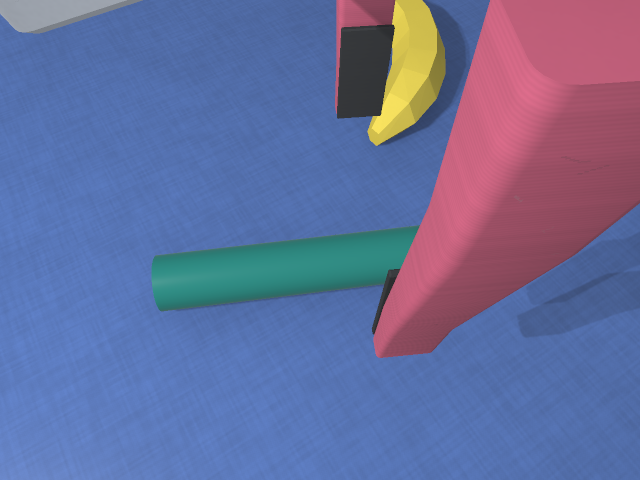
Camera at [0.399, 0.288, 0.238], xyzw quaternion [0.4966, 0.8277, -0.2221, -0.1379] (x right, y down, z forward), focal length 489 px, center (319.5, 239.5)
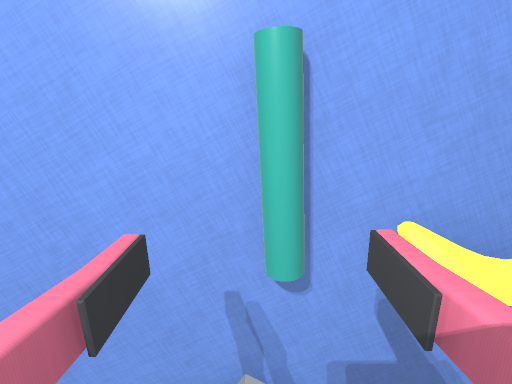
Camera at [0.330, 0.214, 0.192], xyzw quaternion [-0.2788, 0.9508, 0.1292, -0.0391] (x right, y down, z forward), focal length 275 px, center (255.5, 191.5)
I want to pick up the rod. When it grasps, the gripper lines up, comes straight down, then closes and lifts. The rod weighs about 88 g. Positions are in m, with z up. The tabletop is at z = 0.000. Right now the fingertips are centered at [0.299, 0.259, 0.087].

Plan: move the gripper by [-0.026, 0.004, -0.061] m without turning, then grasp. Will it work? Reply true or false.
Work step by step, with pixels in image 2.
Open fingertips: [216, 233] and [358, 230]
Their height above the table: 0.026 m
Way in: clear.
The fingers overlap it by 0.002 m from their tips.
They meet a corner or a slope.
That's too steep for friction to hold.
Answer: false

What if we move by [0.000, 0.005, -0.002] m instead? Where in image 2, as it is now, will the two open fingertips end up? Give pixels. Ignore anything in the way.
[145, 260] and [359, 256]

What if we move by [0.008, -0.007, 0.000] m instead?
[138, 232] and [363, 228]

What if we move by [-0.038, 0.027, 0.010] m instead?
[190, 356] and [406, 353]
